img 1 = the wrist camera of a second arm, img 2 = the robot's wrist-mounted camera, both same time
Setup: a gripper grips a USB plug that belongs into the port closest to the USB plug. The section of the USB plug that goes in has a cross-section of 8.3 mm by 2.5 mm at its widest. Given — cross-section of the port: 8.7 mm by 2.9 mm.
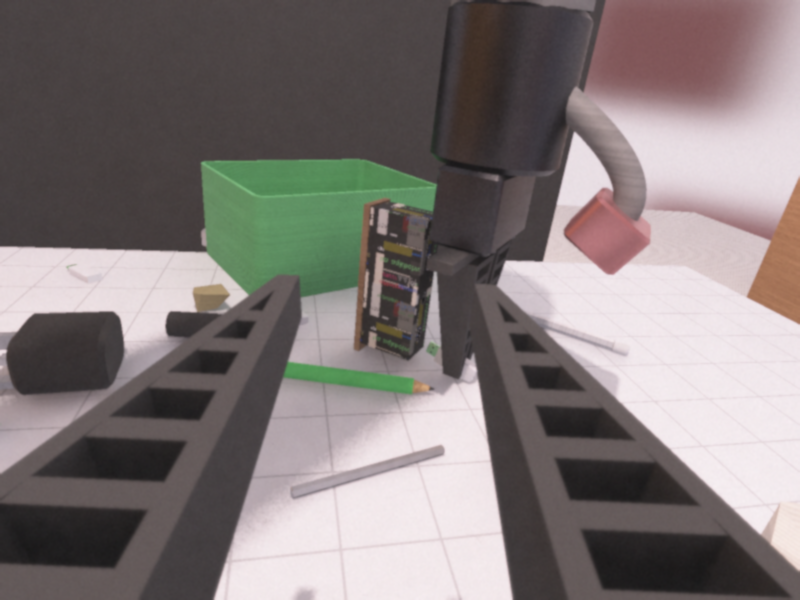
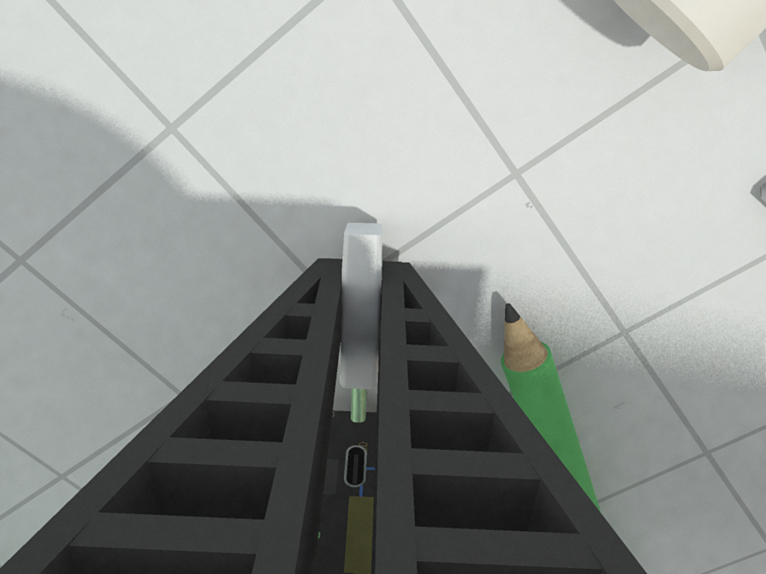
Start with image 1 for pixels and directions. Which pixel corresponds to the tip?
[428, 346]

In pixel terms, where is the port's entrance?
[418, 334]

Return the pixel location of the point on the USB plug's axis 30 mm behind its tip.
[470, 372]

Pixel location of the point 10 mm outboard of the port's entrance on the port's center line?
[433, 339]

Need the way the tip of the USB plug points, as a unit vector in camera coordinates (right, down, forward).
[-0.83, -0.50, 0.27]

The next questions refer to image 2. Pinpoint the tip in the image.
[358, 412]

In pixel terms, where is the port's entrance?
[355, 465]

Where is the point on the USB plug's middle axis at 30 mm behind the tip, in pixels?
[363, 244]

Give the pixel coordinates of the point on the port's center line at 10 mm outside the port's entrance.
[357, 422]

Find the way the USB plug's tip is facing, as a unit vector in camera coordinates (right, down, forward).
[-0.03, 0.96, 0.27]

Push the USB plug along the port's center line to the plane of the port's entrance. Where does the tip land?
[357, 442]

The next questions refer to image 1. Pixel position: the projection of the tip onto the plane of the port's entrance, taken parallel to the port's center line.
[417, 342]

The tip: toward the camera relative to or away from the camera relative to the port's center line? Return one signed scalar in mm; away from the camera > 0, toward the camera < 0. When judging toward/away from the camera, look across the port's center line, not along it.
+2.7

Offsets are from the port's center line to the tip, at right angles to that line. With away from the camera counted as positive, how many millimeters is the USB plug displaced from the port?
2.7 mm

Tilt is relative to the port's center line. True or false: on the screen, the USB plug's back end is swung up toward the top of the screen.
False

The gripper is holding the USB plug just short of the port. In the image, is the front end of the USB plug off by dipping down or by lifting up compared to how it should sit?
up

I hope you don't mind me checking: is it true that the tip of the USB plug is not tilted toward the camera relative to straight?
No
